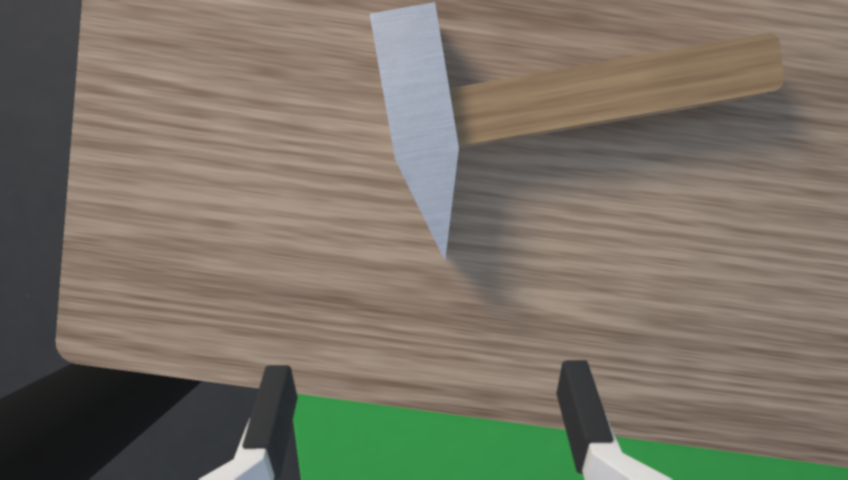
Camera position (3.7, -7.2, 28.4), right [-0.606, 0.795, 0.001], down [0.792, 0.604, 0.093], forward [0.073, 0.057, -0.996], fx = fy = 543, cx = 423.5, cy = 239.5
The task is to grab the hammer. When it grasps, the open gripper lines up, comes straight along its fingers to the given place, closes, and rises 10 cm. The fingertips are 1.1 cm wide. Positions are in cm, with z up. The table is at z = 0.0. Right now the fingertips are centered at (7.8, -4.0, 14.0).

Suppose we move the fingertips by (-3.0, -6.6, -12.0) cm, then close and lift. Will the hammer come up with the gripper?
No.

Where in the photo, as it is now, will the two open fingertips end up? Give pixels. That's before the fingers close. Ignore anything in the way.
(279, 166) and (429, 163)
